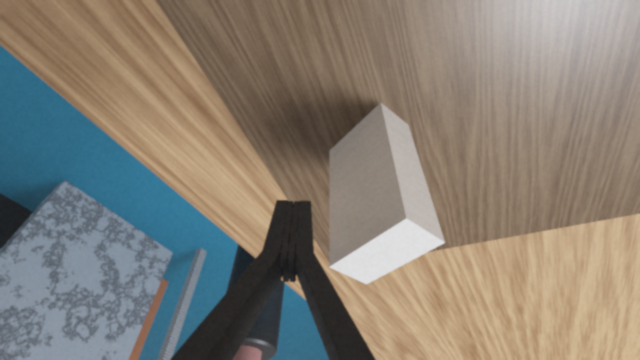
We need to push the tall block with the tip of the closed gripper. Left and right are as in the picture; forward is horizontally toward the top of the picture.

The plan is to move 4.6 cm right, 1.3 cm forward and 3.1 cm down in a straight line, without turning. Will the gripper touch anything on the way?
No.
